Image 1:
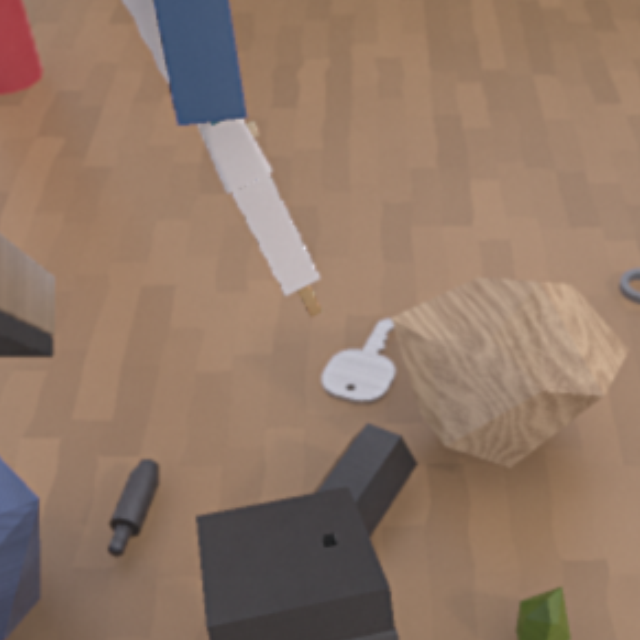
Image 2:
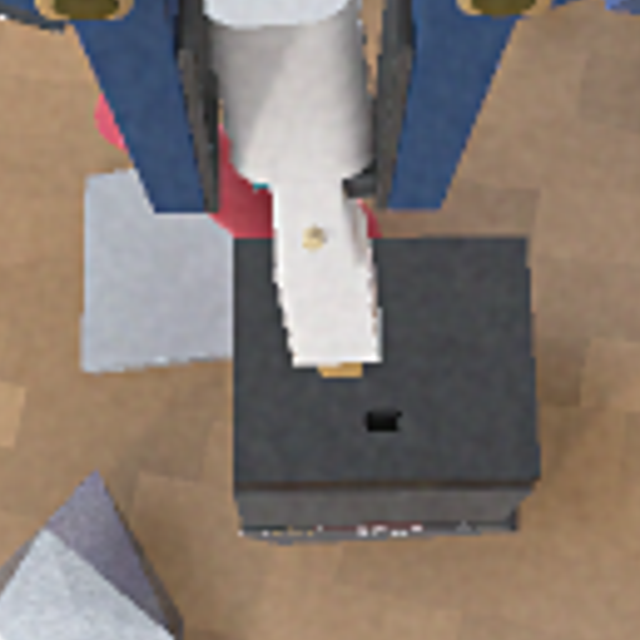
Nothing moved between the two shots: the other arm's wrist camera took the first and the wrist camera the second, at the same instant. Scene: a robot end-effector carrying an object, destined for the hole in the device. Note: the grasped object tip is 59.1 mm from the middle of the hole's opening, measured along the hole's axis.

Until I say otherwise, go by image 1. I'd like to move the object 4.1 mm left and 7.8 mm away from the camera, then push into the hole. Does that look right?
No. Tilt the object's back end 18 deg right and 8 deg away from the camera, pivoting on its tip. Then make that move, and guide it straight in.
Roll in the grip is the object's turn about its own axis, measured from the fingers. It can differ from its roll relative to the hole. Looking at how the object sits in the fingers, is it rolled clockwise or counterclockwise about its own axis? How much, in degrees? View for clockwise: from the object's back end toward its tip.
Unclear from this view: somewhere between 24 deg clockwise and 12 deg counterclockwise. A closer look or another angle would help.
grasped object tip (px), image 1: (314, 309)
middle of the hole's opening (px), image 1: (329, 540)
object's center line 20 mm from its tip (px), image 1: (269, 221)
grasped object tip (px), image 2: (341, 367)
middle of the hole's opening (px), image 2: (384, 420)
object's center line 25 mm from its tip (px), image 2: (323, 258)
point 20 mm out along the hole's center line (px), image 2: (390, 398)
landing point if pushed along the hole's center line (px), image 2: (333, 441)
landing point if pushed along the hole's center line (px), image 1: (348, 555)
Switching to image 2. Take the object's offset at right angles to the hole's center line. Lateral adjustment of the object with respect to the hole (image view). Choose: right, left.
Right
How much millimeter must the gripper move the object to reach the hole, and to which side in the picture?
8.2 mm to the right
